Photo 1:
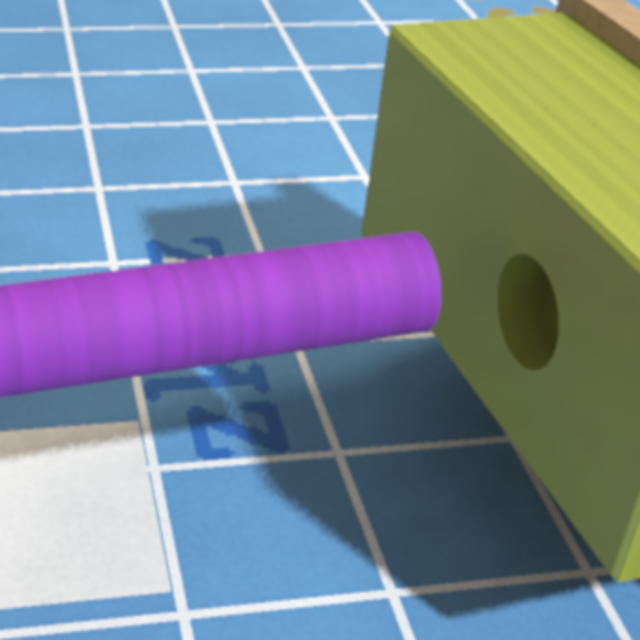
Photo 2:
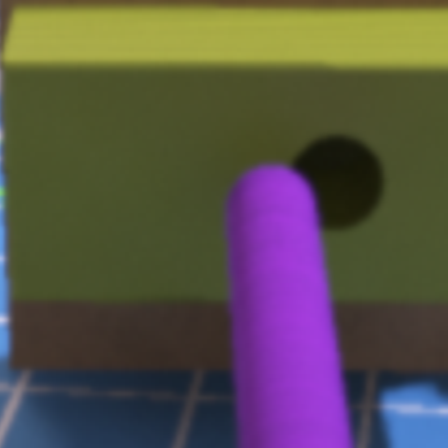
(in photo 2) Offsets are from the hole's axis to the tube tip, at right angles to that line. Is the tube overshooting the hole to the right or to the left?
left
